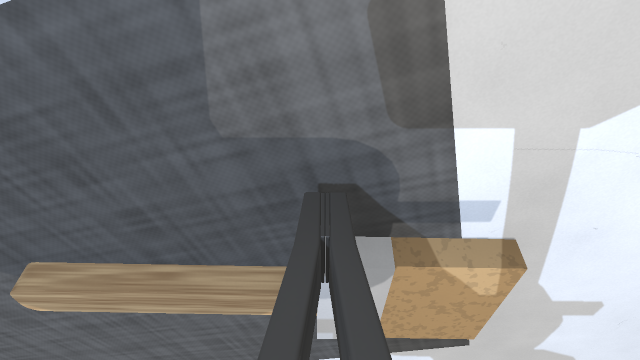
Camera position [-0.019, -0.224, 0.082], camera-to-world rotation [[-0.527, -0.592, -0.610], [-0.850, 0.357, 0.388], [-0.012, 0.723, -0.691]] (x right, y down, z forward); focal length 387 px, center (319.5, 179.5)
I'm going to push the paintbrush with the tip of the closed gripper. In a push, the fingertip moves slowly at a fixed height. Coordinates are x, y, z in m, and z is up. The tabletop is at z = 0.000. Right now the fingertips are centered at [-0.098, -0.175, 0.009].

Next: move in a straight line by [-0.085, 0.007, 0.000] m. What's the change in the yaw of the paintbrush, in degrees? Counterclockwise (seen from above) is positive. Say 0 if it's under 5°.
-29
